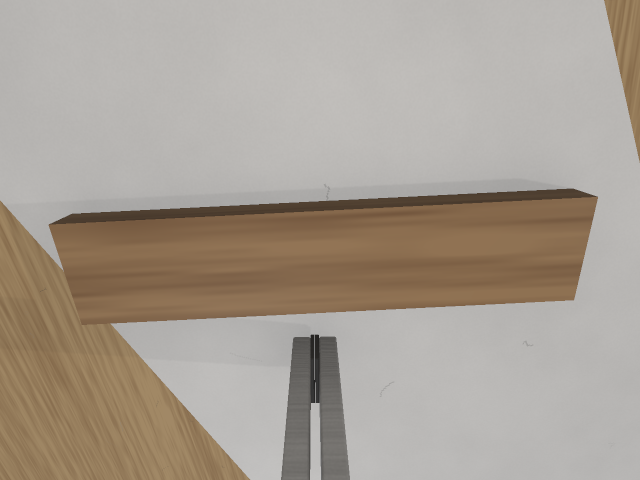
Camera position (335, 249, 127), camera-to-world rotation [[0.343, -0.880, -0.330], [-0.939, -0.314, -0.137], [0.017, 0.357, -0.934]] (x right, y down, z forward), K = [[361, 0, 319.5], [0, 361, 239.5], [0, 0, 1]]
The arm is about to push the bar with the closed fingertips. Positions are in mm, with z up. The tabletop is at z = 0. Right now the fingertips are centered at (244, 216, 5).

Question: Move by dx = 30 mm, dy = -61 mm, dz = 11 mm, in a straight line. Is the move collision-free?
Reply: Yes.

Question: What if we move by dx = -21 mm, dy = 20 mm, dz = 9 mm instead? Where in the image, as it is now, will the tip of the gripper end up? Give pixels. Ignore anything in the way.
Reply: (249, 397)
